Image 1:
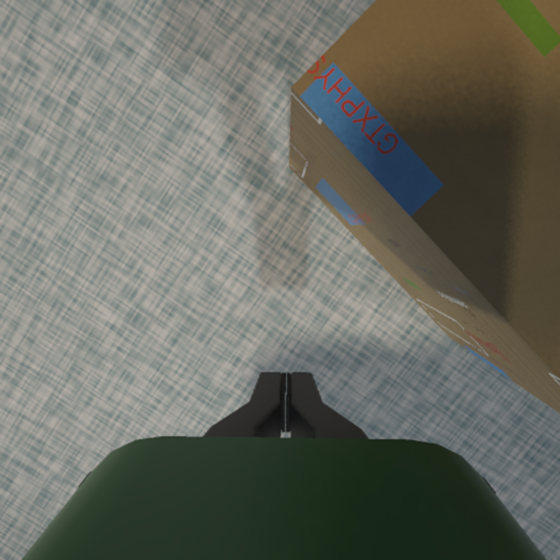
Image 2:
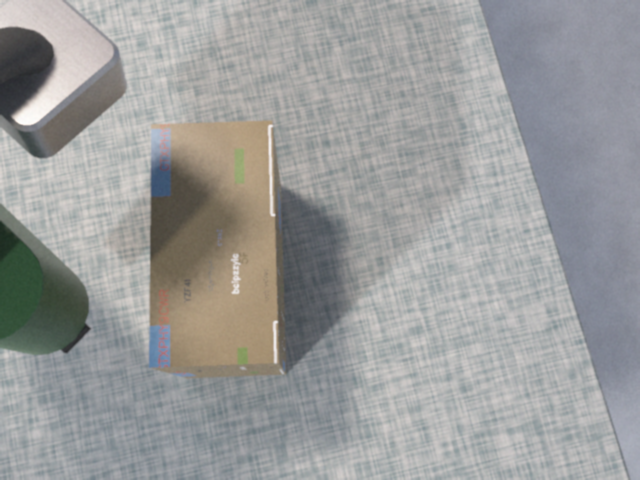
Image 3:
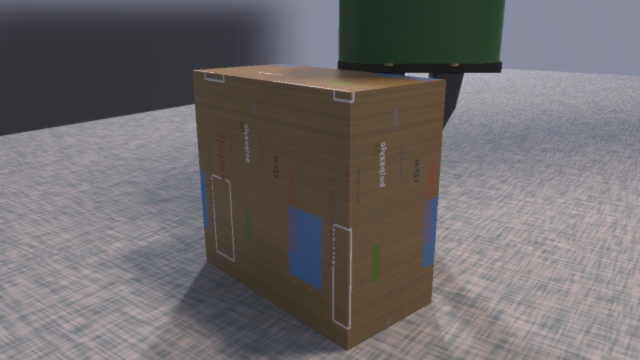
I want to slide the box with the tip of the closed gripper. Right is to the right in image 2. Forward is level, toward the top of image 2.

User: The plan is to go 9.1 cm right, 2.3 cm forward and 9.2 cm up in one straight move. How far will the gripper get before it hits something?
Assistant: About 7.0 cm
